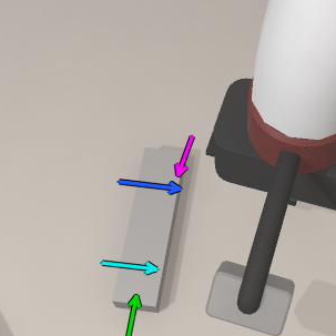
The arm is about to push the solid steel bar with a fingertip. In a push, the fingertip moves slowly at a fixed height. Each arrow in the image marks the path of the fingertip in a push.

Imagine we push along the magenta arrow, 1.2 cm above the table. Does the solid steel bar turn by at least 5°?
No
